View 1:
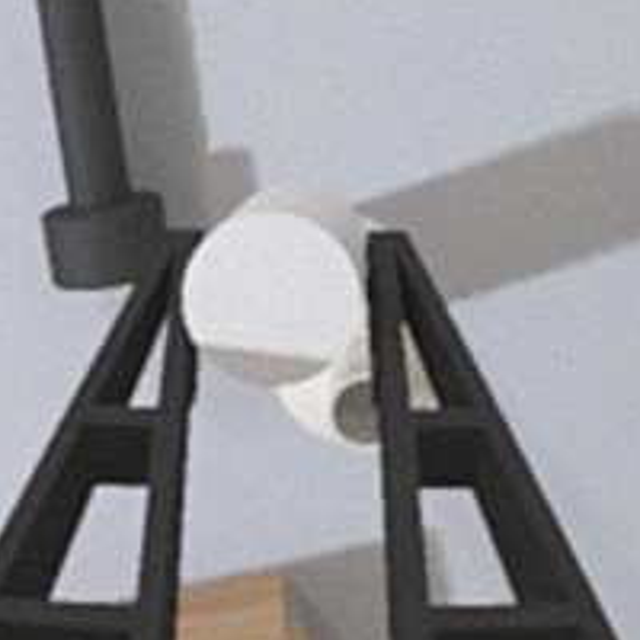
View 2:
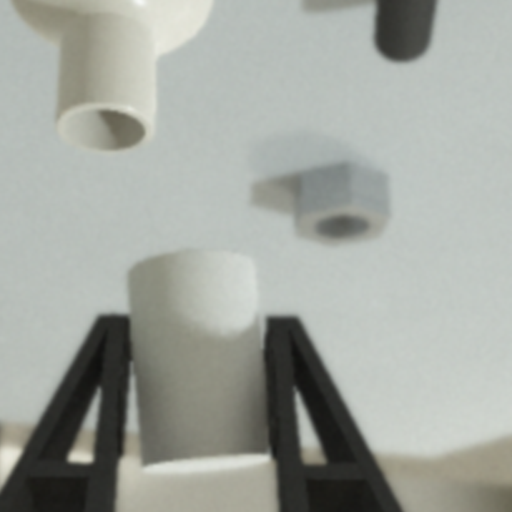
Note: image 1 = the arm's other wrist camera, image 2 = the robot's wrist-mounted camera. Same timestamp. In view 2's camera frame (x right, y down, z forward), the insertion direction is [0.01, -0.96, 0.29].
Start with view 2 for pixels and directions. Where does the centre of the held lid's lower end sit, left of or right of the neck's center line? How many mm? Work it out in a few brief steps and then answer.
Leading end at (189, 268), neck at (104, 130)
Gap along the axis ≈ 7.7 mm
Pushed straight on, it lands at (190, 216)
Its miss has a component of 87.1 px right
Scale that way ≈ 7.94 px/mm
Offset = 87.1 / 7.94 = 11.0 mm
Answer: right, 11.0 mm

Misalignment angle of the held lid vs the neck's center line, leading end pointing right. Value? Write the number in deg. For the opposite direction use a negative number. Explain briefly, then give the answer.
Leading end at (189, 268)
20 mm back along its center line: (203, 414)
If it were straight, that would be at (188, 413)
The difference has a component of 15.5 px right
At about 7.68 px/mm, that's 15.5 / 7.68 = 2.0 mm
Its rear end leans asin(2.0 / 20) = 6° that way, so its leading end points left
Answer: -6

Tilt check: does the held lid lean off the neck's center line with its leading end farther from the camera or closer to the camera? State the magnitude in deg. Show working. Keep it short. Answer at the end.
Leading end at (189, 268)
20 mm back along its center line: (203, 414)
If it were straight, that would be at (188, 413)
The difference has a component of 2.0 px farther from the camera
At about 1.75 px/mm, that's 2.0 / 1.75 = 1.1 mm
Its rear end leans asin(1.1 / 20) = 3° that way, so its leading end points closer to the camera
Answer: closer, 3 degrees

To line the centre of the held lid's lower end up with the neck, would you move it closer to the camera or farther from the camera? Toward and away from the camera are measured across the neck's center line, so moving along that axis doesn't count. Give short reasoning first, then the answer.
View 2: leading end at (189, 268), neck at (104, 130)
View 1: leading end at (295, 254), neck at (367, 412)
Let g be the gap along the axis, d the offset away from view 2's camera, and s the offset to the right in view 2
s ≈ 11.0 mm
In view 2 it looks 17.5 mm out along the axis: 0.87 g + 0.49 d - 0.03 s = 17.5
In view 1 it looks -20.0 mm out along the axis: 0.37 g - 0.9 d - 0.23 s = -20.0
Solving: g = 7.8 mm, d = 22.6 mm
Answer: closer
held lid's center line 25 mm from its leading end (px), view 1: (272, 297)
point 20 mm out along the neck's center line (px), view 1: (378, 475)
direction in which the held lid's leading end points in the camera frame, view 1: [0.09, -0.18, 0.98]
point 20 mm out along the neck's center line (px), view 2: (97, 295)
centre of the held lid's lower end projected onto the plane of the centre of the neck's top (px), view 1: (295, 240)

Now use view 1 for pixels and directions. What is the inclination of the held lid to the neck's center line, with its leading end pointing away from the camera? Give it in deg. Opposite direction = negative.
+4

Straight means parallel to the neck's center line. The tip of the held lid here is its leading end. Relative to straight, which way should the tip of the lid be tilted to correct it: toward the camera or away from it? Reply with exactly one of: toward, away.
toward
